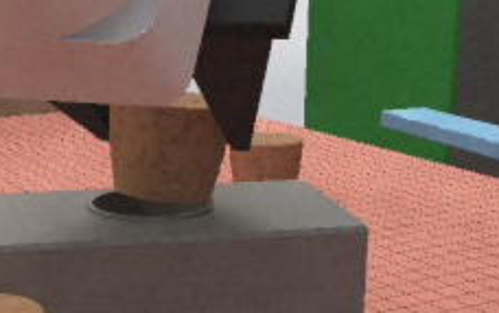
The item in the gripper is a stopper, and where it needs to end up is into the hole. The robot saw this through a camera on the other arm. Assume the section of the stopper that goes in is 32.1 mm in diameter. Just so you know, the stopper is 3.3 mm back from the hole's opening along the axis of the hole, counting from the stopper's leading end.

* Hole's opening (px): (150, 201)
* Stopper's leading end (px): (162, 191)
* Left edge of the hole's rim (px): (92, 201)
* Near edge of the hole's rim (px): (150, 216)
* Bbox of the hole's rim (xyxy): [92, 188, 208, 216]
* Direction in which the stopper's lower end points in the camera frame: [-0.10, 0.95, 0.29]
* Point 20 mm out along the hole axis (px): (150, 130)
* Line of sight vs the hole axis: 76.1°
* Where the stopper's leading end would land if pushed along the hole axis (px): (162, 202)
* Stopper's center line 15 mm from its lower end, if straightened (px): (162, 137)

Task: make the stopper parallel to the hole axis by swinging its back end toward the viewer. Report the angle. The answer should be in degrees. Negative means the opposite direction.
0.8

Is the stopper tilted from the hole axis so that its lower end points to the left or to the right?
Left

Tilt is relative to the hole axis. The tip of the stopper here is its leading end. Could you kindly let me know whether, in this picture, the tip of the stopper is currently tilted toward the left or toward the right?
The tip is tilted toward the left.

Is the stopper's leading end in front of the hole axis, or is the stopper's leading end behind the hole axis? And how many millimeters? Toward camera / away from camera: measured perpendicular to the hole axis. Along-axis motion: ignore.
Can't tell exactly from this view: somewhere between 5.0 mm in front and 6.0 mm behind. A closer look or another angle would help.

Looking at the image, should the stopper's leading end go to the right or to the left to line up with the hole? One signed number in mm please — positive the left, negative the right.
3.3

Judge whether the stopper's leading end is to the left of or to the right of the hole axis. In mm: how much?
3.3 mm right
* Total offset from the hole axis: 3.7 mm
